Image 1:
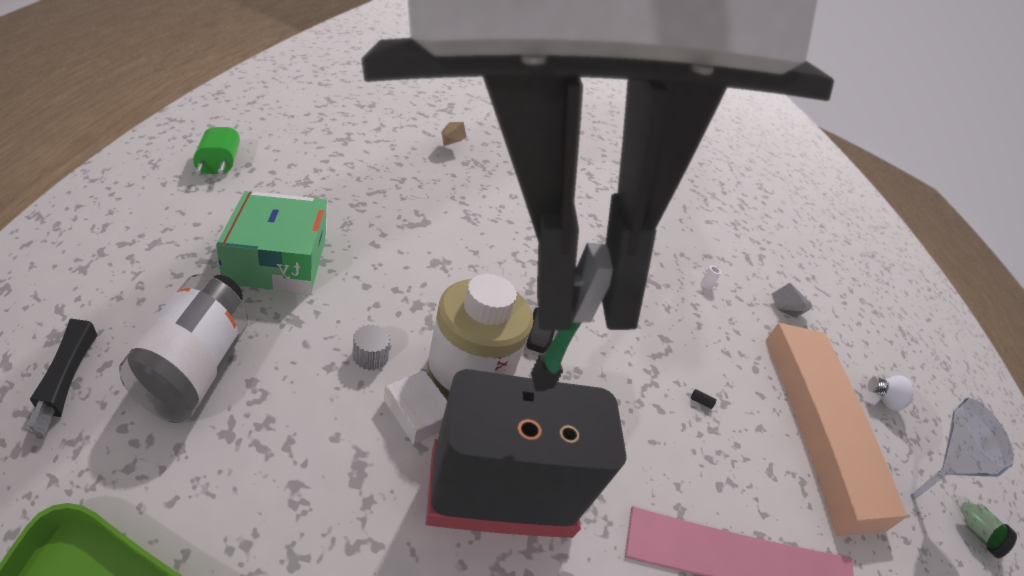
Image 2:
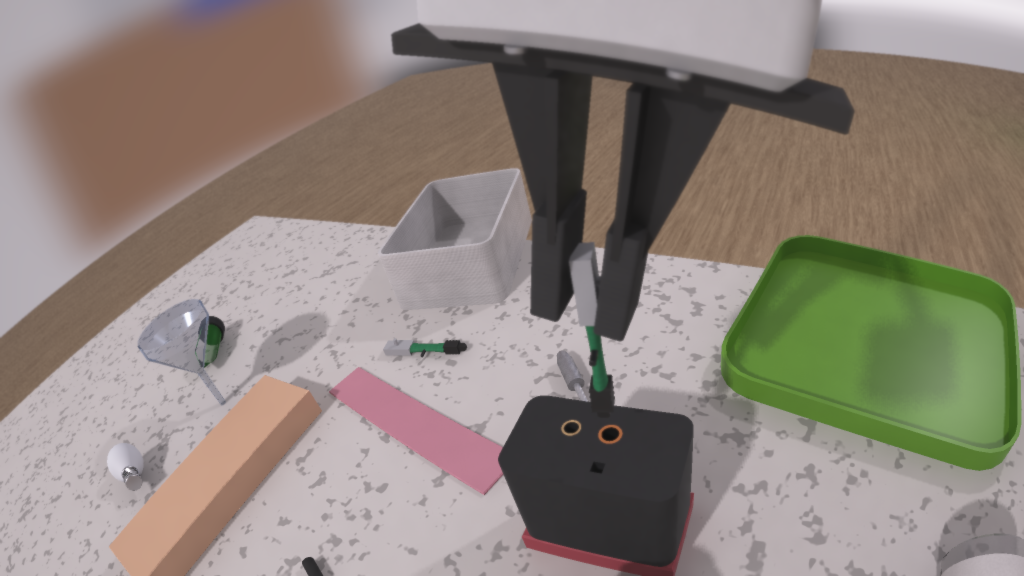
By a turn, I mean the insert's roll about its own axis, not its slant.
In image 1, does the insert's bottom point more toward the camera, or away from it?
Away
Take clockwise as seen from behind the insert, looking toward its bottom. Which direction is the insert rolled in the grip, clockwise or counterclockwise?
Counterclockwise
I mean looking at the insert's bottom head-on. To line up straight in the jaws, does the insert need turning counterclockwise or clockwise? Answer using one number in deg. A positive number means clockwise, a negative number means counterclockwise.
-11.9
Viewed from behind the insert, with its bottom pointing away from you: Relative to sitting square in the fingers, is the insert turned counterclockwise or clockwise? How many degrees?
Counterclockwise, 11.9°
